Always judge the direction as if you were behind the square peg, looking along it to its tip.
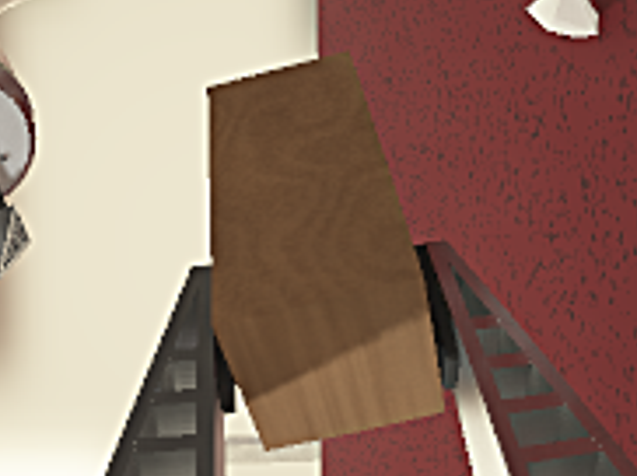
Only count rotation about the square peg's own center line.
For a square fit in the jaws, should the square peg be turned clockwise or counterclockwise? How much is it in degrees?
10° clockwise
